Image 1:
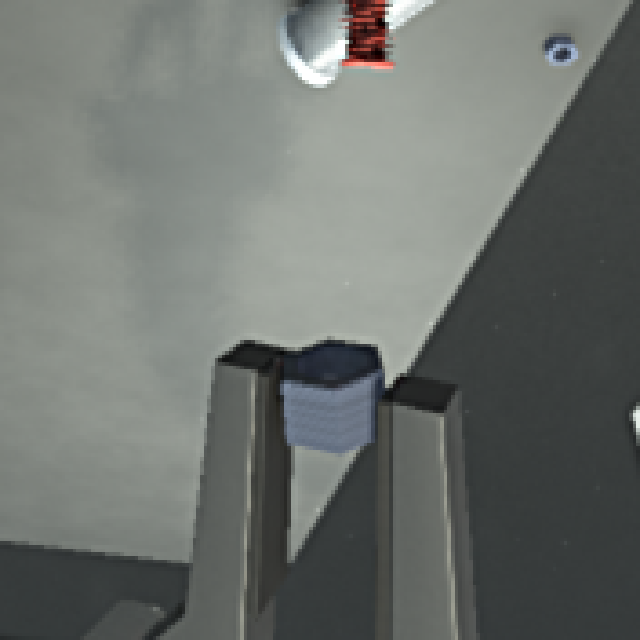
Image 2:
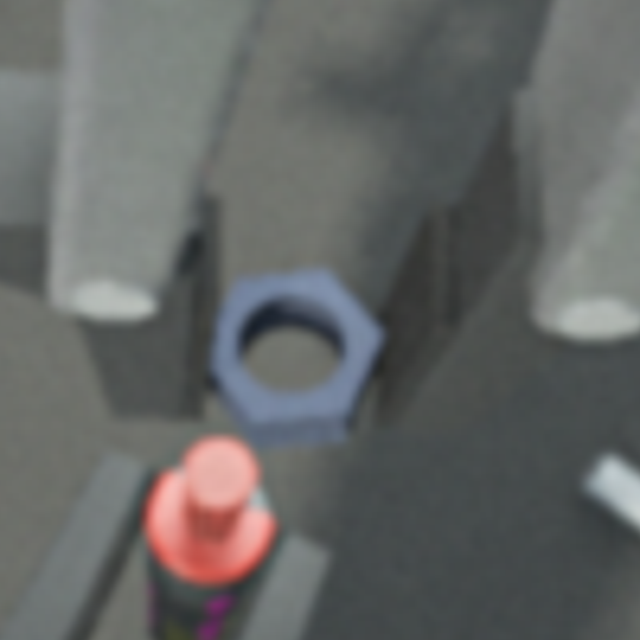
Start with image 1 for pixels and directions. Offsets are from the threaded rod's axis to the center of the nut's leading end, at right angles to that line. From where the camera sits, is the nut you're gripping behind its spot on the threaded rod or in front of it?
Behind
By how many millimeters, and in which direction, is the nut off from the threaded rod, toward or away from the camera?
1.4 mm away from the camera
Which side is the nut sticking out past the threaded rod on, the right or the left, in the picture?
left
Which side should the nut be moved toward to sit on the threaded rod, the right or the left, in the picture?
right
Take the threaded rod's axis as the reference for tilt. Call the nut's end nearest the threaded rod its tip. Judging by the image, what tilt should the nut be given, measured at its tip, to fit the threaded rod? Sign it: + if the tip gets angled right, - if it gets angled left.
8°
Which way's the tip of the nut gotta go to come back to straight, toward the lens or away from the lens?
Away
